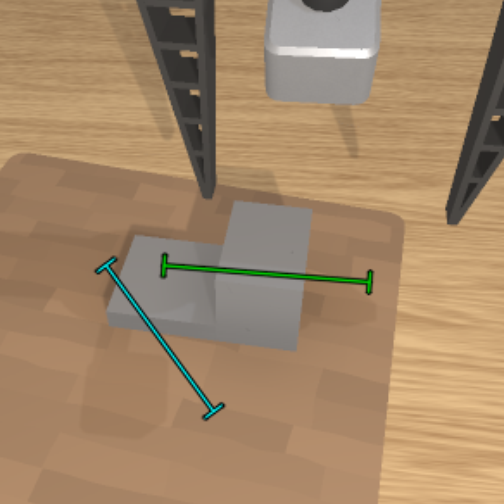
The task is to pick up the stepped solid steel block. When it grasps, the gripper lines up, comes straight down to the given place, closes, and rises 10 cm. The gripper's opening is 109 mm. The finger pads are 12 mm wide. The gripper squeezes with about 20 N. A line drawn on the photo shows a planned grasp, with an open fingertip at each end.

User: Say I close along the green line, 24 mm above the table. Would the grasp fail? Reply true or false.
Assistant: false
